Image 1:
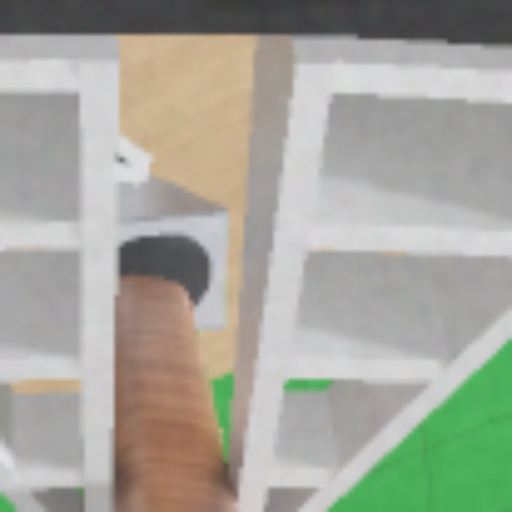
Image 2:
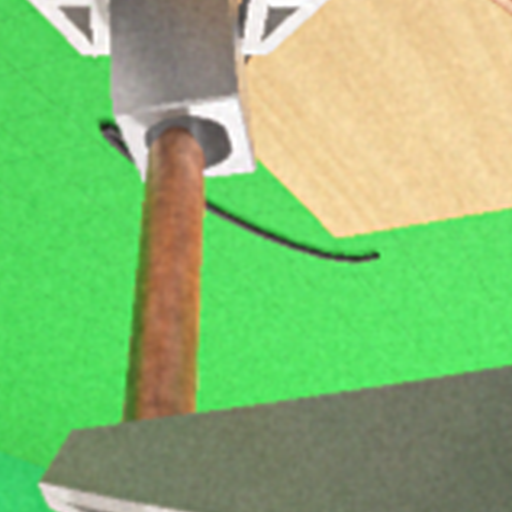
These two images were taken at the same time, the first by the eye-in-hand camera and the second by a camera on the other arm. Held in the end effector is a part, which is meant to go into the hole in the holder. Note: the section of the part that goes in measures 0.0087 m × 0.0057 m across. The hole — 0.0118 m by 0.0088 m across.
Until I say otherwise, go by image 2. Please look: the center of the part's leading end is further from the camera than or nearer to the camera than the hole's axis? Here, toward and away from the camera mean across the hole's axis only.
nearer

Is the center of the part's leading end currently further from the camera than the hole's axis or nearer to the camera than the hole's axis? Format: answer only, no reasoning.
nearer

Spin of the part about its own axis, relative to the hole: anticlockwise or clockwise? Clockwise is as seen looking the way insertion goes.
clockwise

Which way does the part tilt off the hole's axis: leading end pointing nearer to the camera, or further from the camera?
further

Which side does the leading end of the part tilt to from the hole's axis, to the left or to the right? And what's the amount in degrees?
right, 4.4°

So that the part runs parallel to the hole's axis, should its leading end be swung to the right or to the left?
left
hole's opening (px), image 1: (156,278)
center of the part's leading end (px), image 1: (142,292)
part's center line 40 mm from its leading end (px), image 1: (167,459)
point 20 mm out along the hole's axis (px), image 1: (254,337)
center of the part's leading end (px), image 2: (177,146)
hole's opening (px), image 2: (188,144)
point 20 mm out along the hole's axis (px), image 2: (201,326)
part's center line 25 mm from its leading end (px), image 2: (165,332)
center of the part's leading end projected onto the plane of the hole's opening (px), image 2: (176,136)
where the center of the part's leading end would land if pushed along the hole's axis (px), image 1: (137,289)

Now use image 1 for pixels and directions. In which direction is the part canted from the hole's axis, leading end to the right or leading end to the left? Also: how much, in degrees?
right, 21.9°

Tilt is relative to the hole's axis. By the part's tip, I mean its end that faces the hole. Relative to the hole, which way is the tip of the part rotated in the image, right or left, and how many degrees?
Right, 21.9 degrees
